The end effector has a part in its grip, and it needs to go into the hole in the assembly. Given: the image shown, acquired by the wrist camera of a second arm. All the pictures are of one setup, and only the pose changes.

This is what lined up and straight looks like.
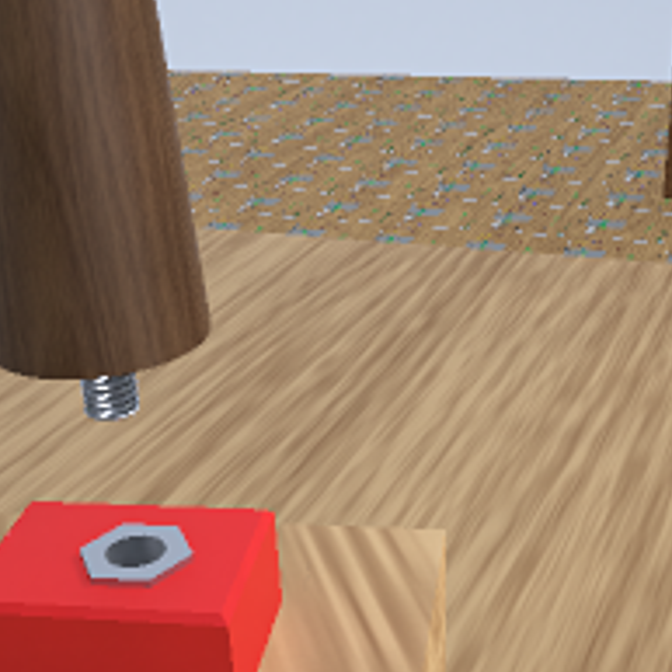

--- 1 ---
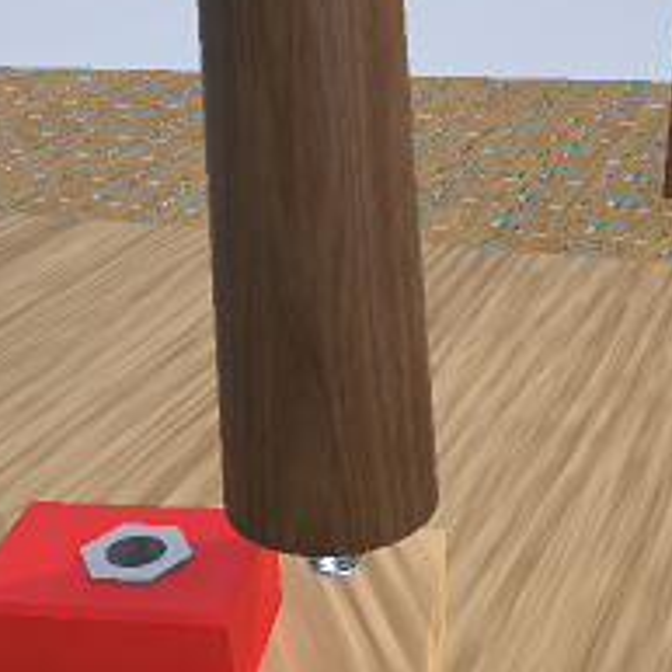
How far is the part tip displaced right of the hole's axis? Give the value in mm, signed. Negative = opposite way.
29.3
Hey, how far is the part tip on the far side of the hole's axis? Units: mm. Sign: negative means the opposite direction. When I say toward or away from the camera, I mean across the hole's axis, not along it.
-10.1
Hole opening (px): (135, 551)
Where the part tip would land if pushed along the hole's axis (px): (335, 564)

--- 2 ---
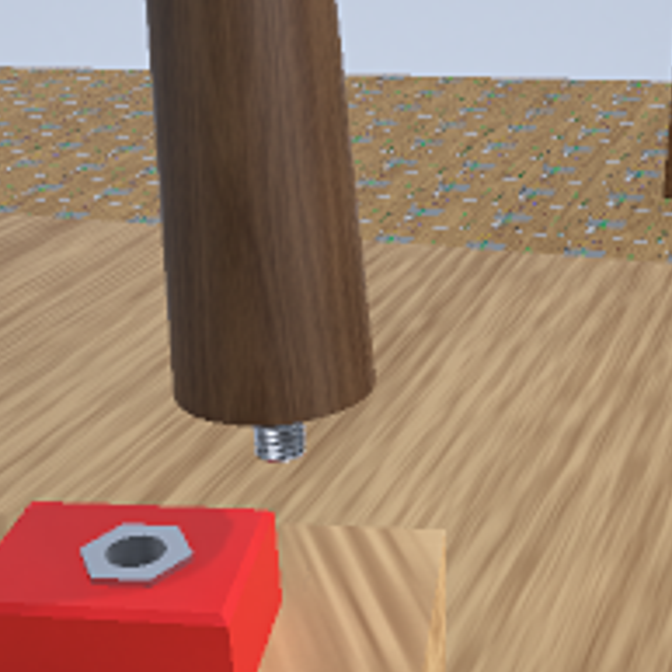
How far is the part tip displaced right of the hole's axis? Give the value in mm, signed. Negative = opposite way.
23.8
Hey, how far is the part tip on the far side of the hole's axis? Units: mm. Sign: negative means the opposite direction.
7.5
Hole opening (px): (135, 551)
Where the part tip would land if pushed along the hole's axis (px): (285, 508)

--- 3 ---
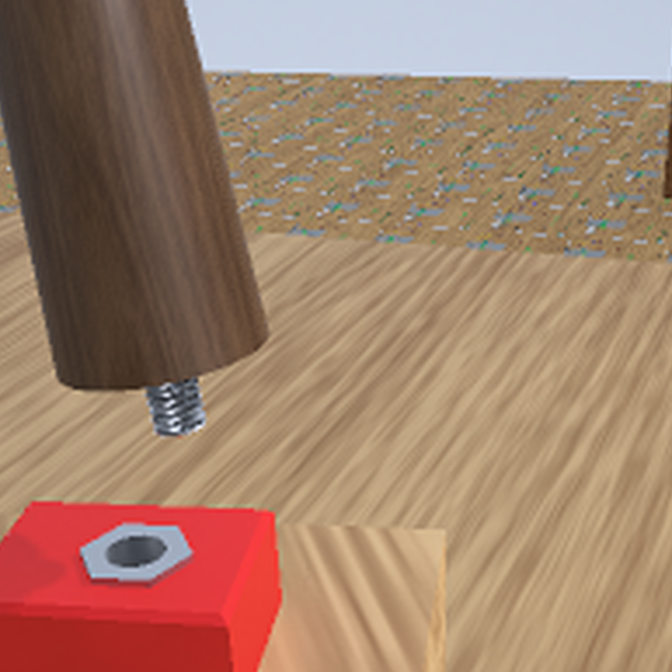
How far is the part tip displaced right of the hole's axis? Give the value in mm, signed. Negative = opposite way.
9.2
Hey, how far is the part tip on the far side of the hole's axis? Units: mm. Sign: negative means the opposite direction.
0.0
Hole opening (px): (135, 551)
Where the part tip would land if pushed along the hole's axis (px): (195, 542)

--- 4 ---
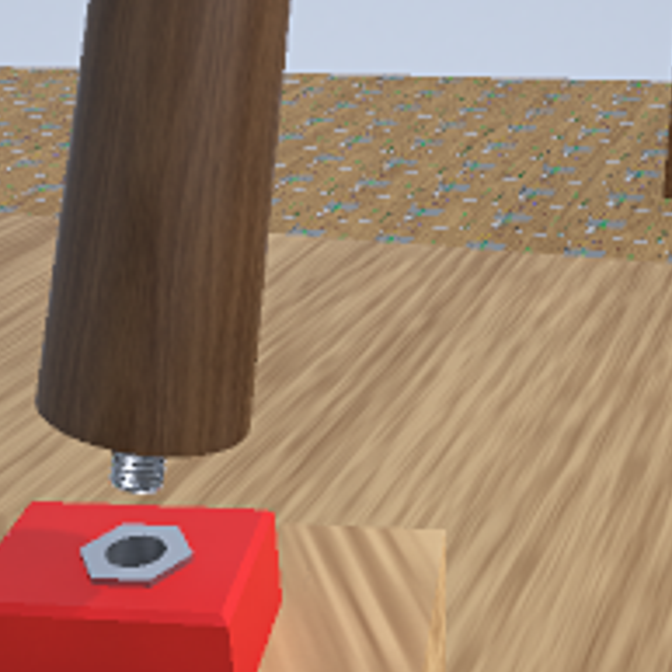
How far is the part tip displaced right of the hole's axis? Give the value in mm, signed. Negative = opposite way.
1.6
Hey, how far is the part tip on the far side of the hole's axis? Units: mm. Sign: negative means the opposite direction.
-0.5
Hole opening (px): (135, 551)
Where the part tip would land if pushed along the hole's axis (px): (146, 551)

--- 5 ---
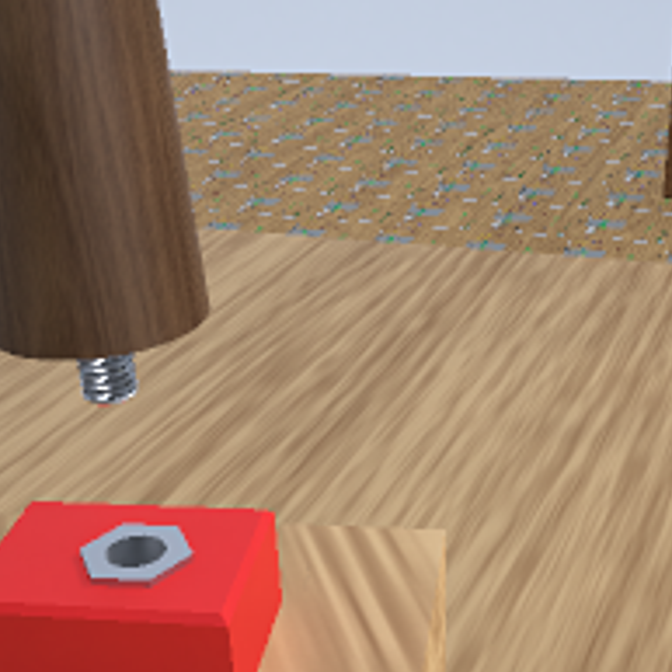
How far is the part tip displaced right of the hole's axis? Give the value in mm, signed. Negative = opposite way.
0.1
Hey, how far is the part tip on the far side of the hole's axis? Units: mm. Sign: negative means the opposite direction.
0.1
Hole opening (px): (135, 551)
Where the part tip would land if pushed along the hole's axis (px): (136, 550)

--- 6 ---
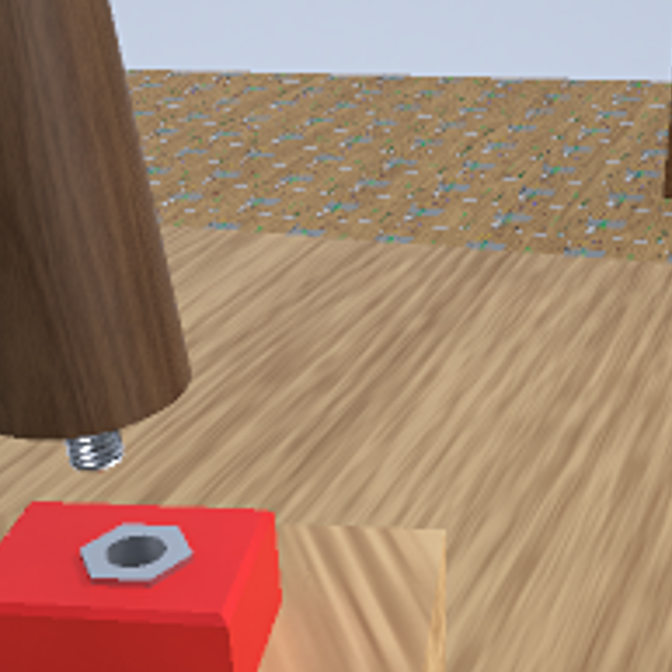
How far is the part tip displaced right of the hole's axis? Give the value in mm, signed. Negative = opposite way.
-3.3
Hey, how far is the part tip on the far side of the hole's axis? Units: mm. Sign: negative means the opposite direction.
-2.0
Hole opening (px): (135, 551)
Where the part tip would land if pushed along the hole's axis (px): (114, 561)
